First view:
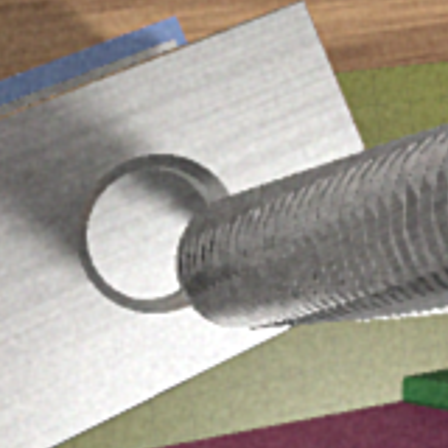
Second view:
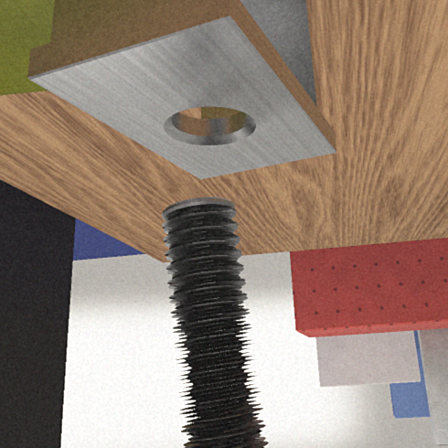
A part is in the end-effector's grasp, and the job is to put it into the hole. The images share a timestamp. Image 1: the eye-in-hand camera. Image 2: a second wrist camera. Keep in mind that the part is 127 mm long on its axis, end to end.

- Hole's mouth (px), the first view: (160, 233)
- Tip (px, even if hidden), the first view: (241, 262)
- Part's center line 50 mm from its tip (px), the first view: (370, 235)
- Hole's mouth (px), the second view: (210, 127)
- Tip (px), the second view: (198, 208)
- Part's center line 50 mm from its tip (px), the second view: (222, 413)
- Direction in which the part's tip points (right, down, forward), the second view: [-0.15, -0.93, 0.33]
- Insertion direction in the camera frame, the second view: [-0.06, -0.94, 0.34]
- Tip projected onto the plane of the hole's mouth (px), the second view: (197, 137)
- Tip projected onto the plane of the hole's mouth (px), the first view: (201, 258)
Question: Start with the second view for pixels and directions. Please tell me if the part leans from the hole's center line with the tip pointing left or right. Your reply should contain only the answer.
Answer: Left
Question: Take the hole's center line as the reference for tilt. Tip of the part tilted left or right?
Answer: Left
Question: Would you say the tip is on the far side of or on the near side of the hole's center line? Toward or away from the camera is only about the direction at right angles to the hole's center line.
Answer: Far side
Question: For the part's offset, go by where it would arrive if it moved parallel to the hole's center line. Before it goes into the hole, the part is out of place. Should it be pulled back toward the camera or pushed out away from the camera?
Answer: Pulled back
